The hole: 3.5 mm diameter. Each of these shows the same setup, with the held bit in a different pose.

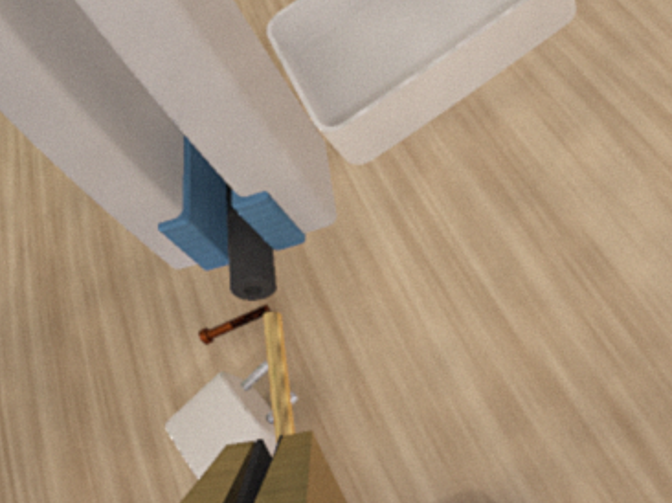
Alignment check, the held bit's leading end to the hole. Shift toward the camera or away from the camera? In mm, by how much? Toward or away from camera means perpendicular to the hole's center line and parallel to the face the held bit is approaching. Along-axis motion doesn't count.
0.2 mm toward
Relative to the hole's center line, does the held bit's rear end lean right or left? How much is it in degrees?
0°
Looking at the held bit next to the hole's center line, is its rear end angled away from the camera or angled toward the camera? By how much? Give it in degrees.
0°
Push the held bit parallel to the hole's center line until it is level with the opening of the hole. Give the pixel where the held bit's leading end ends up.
[270, 290]

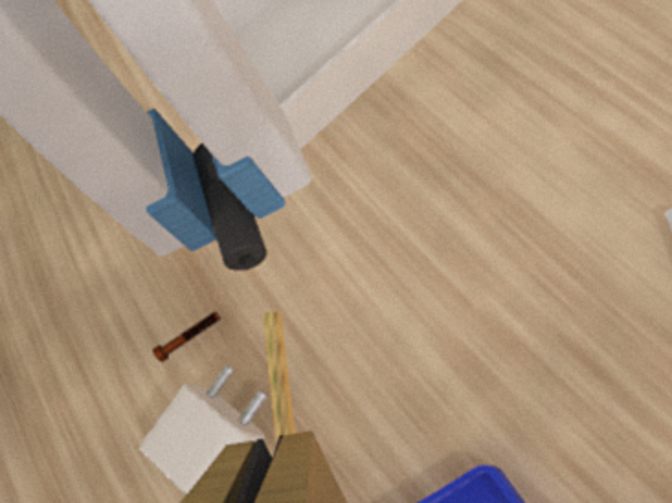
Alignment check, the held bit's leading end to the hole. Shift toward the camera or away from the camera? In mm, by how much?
0.9 mm toward
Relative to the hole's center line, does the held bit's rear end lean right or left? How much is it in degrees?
13° left
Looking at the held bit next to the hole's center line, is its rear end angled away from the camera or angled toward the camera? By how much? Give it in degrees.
0°
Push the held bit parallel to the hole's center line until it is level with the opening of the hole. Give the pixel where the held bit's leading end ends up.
[253, 260]

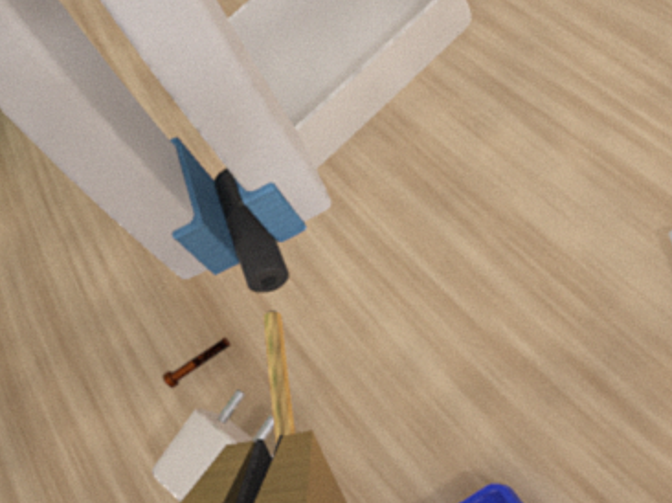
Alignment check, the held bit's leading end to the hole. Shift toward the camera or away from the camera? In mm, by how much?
5.3 mm away
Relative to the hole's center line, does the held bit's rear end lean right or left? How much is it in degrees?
13° left
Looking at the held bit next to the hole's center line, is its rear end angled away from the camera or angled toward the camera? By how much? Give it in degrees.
2° away
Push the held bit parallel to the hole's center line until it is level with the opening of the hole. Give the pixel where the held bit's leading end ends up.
[255, 269]
